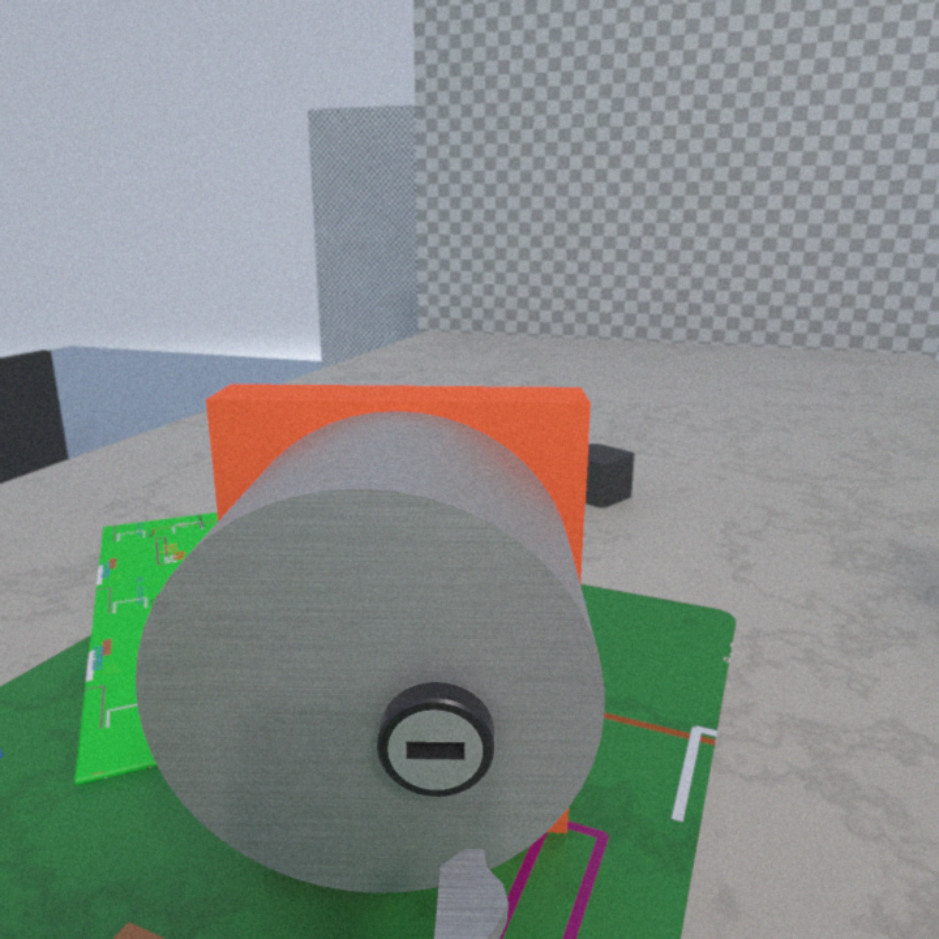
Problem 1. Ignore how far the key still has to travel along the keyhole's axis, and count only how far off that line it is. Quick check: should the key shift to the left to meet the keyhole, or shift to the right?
It should shift to the left.

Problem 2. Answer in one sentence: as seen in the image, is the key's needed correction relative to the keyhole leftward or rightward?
Its needed correction is leftward.

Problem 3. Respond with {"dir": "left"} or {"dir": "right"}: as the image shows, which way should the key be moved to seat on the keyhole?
{"dir": "left"}

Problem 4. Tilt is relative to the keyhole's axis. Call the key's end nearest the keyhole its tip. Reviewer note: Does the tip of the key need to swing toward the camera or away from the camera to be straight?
The tip needs to swing 6° toward the camera.

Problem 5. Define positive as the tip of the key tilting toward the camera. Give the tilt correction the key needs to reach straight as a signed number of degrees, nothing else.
6
